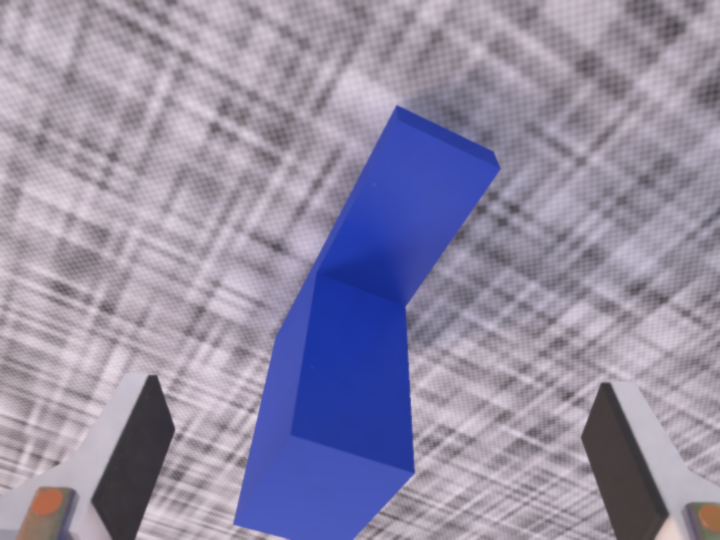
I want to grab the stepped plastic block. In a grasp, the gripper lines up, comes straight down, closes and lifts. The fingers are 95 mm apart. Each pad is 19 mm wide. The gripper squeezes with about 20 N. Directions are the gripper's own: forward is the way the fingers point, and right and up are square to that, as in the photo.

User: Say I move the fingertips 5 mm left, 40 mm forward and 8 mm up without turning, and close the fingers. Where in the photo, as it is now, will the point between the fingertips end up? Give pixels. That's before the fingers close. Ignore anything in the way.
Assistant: (359, 271)

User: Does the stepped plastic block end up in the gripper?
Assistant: No
